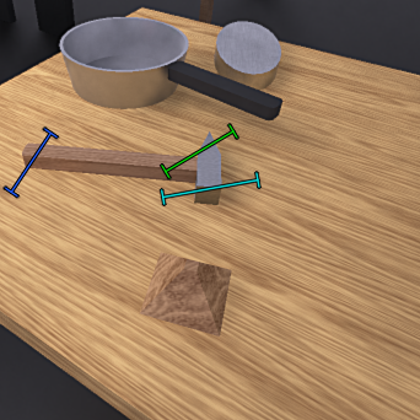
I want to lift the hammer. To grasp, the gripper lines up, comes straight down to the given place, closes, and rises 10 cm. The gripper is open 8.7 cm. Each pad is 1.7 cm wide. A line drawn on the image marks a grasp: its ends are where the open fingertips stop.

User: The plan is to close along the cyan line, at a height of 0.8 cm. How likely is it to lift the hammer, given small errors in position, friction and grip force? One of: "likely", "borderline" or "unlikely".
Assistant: likely
